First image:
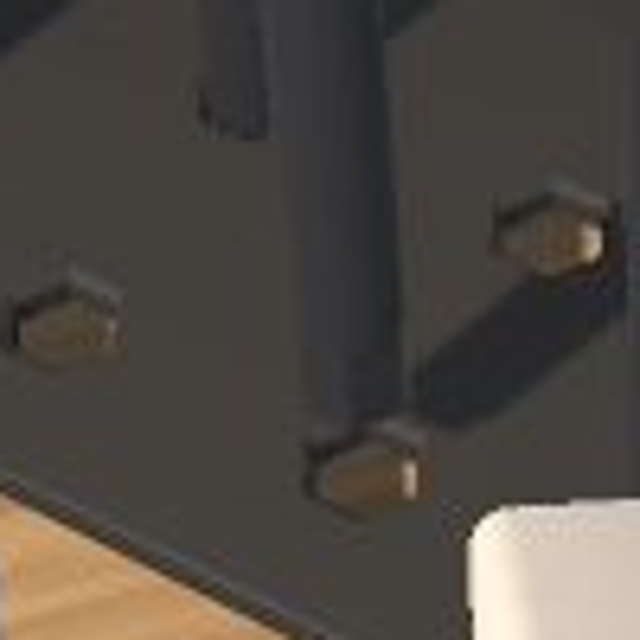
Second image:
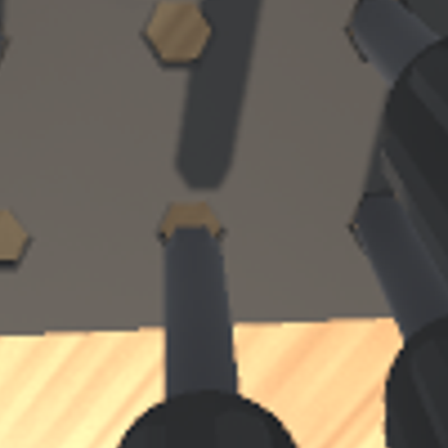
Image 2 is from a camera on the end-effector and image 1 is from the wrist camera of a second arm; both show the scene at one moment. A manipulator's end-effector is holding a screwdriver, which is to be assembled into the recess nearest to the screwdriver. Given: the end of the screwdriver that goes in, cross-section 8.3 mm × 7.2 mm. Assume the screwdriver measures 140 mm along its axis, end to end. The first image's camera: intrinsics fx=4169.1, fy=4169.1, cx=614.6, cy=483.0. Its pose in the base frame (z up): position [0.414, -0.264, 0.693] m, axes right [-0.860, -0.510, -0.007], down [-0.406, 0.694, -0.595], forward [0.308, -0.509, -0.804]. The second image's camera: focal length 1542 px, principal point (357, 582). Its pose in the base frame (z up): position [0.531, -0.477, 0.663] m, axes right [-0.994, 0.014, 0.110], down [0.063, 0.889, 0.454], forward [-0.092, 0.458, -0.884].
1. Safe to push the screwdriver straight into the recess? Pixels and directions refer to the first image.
Yes. It's lined up and straight, so guide it straight in.
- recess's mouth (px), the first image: (364, 464)
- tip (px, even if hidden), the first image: (356, 394)
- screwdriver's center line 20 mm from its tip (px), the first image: (340, 223)
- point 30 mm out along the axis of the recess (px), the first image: (341, 213)
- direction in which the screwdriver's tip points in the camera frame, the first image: [0.01, 0.59, 0.80]
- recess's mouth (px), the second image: (191, 231)
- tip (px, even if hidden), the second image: (192, 249)
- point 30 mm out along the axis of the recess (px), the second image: (194, 289)
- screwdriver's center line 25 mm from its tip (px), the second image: (196, 301)
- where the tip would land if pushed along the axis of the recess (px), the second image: (191, 233)
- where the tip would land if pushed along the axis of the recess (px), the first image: (363, 467)
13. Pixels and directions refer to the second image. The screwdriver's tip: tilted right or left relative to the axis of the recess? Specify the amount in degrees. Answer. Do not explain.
0 deg
